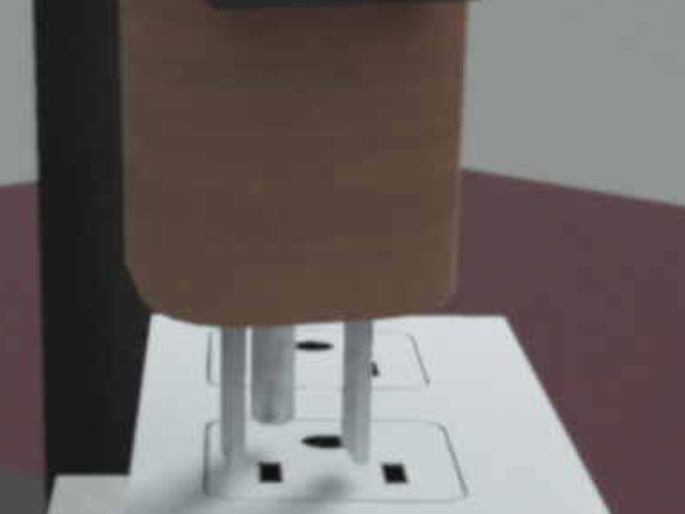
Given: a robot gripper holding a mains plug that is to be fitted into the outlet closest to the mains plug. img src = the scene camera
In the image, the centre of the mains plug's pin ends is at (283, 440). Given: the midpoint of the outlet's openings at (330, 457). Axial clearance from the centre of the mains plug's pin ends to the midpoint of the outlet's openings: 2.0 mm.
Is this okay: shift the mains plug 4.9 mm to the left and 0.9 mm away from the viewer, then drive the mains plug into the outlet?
Not yet. That move goes the wrong way. Tilt the mains plug's top 6° away from the viewer, pivoting on its tip. Turn it 10° clockwise, as seen from its top. Shift the mains plug 4.9 mm to the right and 0.9 mm away from the viewer. Then guide it straight in.
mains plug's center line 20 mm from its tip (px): (286, 255)
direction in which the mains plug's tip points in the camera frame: [0.00, 0.89, 0.45]
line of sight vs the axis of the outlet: 73°
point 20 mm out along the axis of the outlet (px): (335, 268)
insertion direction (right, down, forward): [-0.01, 0.93, 0.36]
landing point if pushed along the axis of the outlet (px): (283, 459)
